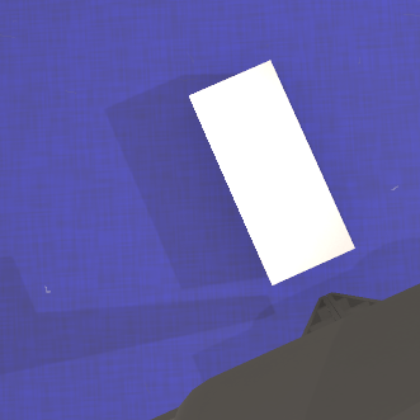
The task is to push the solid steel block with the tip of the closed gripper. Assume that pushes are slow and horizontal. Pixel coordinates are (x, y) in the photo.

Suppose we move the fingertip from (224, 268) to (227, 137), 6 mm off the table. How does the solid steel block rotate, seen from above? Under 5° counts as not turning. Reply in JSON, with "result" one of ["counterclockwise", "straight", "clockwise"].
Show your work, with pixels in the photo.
In the photo, it goes mostly up.
The center of mass is at (270, 172).
The push's line passes left of the center of mass.
Pushing up, left of the center of mass, turns it clockwise.
Answer: {"result": "clockwise"}
